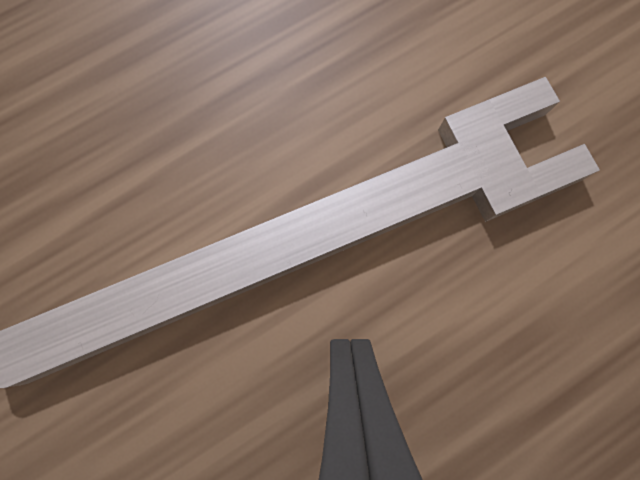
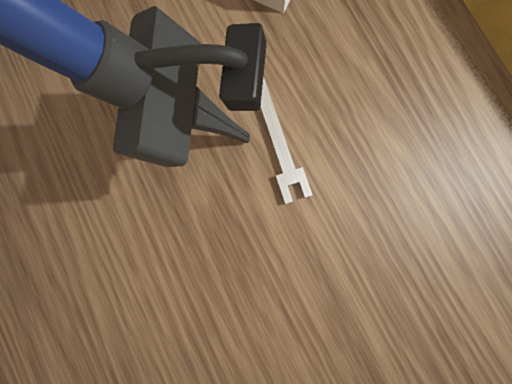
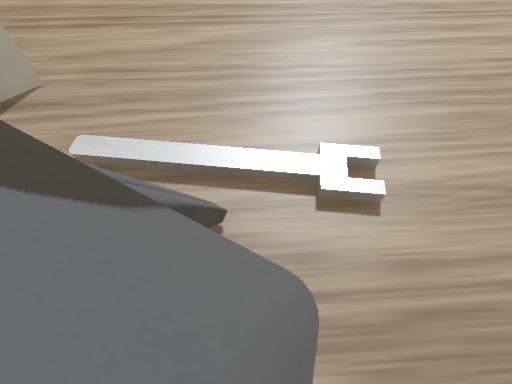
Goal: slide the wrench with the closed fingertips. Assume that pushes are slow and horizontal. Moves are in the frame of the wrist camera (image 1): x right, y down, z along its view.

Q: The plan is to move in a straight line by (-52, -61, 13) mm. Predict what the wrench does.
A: It slides, and turns clockwise by about 30° (seen from above).

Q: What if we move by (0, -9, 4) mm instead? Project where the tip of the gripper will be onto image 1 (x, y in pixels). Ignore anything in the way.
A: (349, 315)
